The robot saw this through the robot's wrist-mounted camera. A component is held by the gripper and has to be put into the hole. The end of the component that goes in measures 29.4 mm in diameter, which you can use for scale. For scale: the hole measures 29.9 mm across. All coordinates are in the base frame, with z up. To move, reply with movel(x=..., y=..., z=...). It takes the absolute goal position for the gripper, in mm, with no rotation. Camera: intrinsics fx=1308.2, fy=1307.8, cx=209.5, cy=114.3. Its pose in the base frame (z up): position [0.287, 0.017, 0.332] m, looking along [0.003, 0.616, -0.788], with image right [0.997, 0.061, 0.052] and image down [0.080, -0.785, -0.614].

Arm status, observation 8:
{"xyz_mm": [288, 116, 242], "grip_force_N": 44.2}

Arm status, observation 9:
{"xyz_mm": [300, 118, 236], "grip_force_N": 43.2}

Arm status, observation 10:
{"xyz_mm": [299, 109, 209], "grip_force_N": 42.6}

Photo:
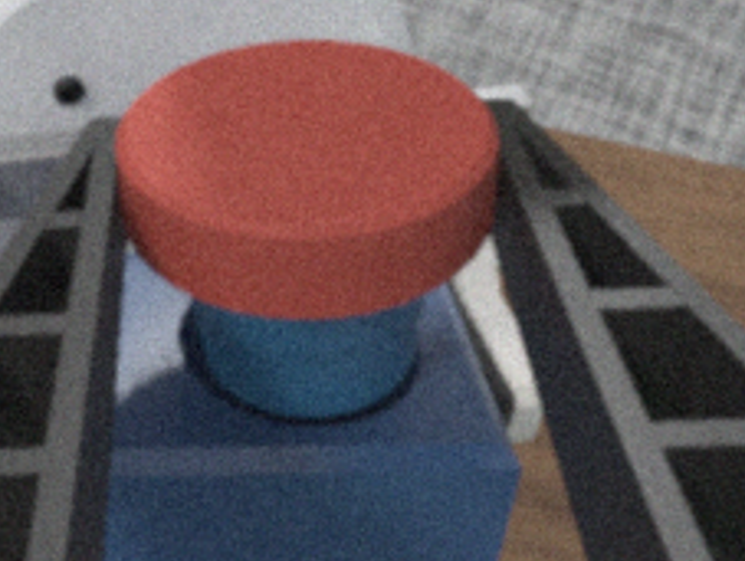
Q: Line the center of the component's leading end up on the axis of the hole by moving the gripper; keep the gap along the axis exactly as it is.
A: movel(x=298, y=111, z=208)
